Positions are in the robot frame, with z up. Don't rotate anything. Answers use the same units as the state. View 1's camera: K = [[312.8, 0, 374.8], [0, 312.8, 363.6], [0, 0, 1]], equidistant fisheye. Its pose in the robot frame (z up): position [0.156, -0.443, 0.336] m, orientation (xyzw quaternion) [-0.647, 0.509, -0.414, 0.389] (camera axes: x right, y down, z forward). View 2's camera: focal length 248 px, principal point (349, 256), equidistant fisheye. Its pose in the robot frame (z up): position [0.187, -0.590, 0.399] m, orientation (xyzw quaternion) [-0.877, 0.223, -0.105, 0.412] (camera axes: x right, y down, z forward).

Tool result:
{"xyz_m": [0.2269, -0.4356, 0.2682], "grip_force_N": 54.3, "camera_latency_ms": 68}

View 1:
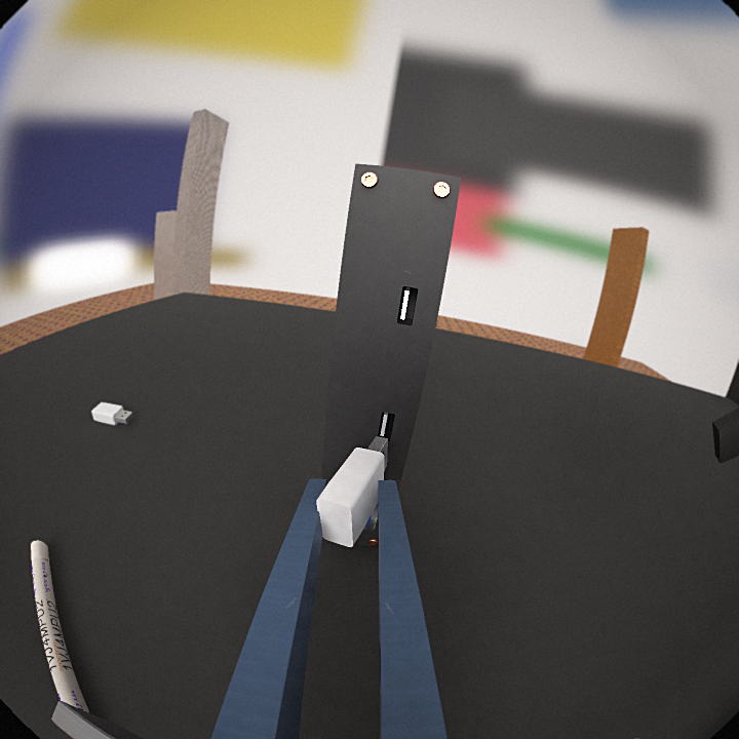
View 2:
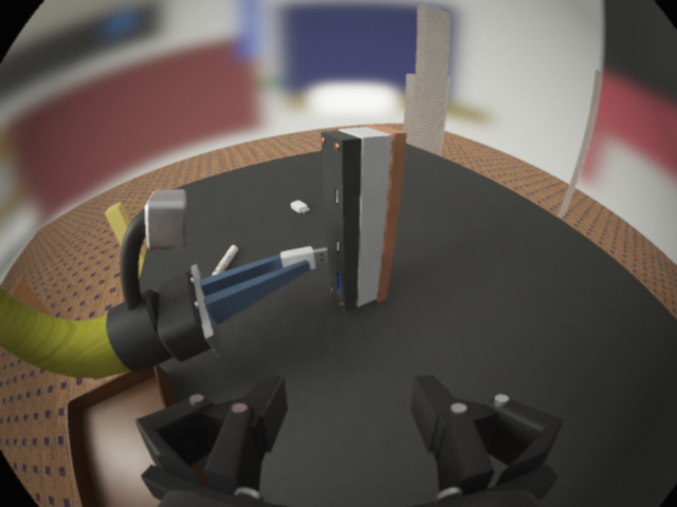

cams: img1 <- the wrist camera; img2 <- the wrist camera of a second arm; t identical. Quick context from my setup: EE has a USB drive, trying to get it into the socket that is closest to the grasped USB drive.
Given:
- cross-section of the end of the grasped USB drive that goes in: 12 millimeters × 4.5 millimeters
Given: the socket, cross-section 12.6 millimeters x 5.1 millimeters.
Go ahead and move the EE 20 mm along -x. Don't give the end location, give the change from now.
[-0.0200, 0.0000, 0.0000]
